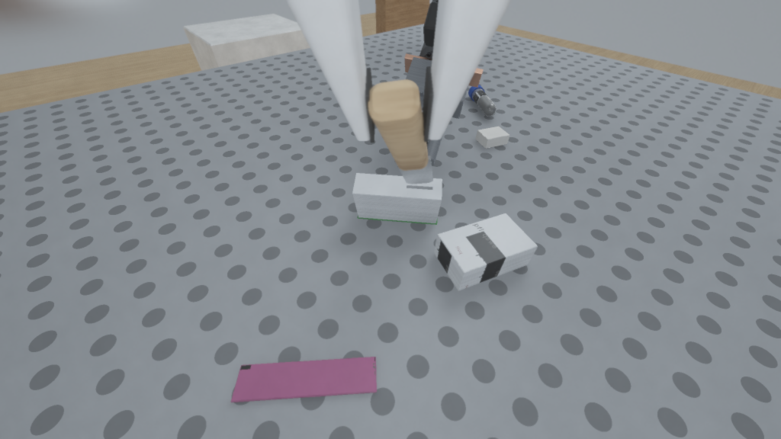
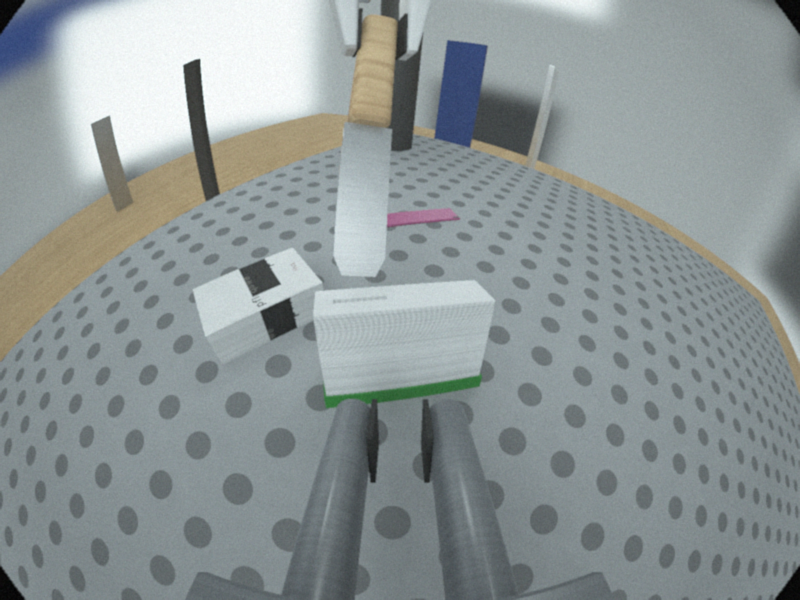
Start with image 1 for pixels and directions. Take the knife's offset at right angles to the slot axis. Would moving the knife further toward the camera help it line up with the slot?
No
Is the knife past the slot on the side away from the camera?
No
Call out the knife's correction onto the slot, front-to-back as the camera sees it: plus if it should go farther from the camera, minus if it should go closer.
+2.2 mm
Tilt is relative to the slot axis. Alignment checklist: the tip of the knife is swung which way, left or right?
right
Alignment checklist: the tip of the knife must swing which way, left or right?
left
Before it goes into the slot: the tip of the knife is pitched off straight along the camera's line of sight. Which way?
Away from the lens
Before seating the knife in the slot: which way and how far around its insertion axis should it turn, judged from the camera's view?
clockwise 6°
